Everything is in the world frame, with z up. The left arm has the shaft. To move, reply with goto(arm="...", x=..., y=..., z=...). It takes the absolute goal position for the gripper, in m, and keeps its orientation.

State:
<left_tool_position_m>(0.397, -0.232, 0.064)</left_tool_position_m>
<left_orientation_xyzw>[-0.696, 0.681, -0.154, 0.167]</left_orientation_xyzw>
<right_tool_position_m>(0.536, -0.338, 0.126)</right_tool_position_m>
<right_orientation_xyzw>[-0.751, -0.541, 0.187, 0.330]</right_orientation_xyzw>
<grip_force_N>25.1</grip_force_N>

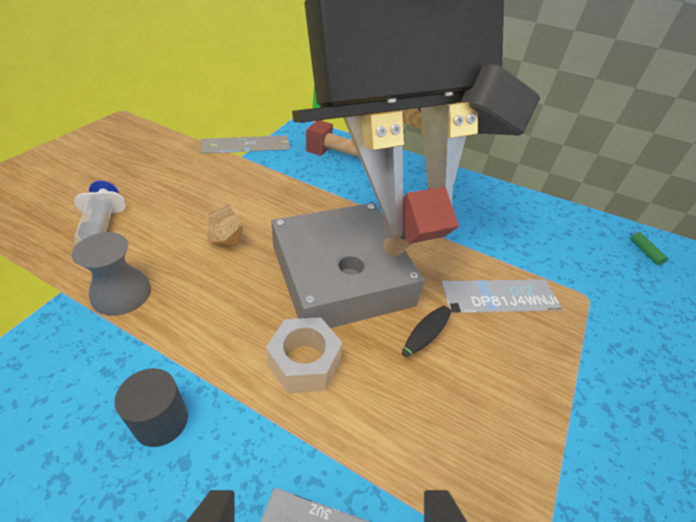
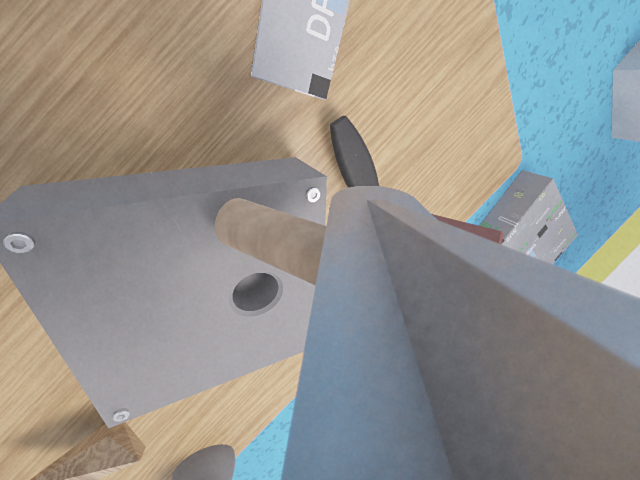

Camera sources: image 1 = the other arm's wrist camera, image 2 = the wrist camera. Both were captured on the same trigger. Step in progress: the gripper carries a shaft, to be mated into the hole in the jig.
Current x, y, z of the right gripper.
(0.536, -0.338, 0.126)
